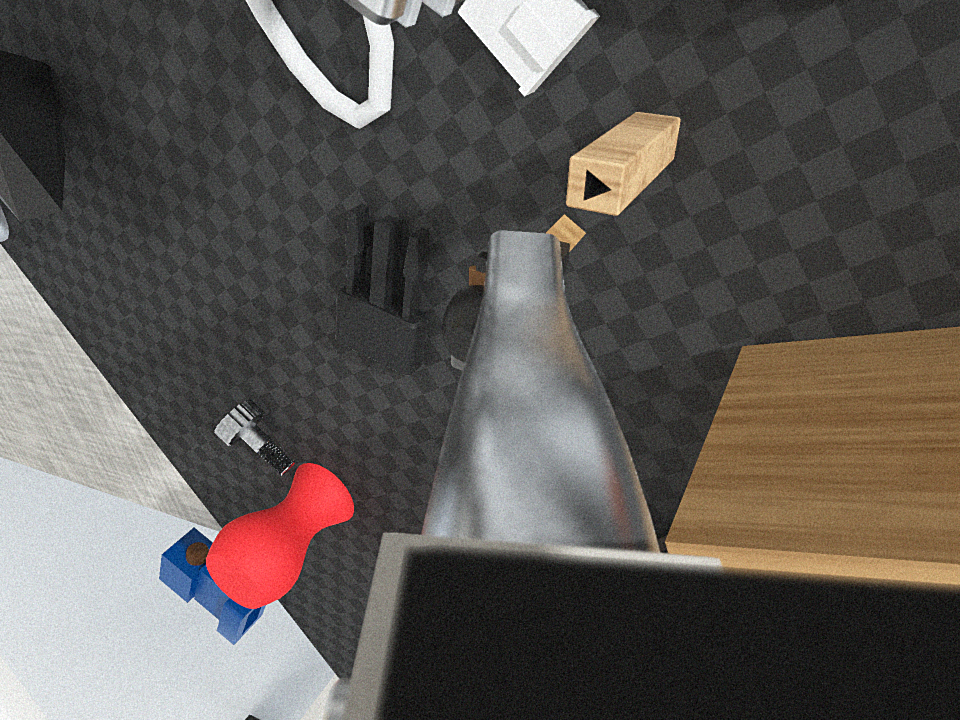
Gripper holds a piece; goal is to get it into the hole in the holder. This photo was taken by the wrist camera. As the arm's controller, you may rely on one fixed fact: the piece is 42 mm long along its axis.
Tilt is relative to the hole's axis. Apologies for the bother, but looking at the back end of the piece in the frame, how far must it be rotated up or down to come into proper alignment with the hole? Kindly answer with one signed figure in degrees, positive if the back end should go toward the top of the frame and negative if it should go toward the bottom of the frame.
+4.2°
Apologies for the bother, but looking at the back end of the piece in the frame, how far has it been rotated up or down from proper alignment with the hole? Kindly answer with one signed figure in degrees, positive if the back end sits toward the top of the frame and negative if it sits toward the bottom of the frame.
-4.2°
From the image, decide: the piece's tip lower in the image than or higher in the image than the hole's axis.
Lower
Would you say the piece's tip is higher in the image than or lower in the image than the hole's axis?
Lower
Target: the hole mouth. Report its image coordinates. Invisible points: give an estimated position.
(593, 186)
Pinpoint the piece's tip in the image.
(570, 228)
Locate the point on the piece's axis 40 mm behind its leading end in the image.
(468, 340)
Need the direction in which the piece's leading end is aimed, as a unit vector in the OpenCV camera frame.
[0.47, -0.55, 0.69]
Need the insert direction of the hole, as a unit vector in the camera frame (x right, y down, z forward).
[0.47, -0.49, 0.73]
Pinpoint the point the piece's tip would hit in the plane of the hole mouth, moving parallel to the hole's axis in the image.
(573, 226)
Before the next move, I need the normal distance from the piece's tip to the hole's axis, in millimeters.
9 mm
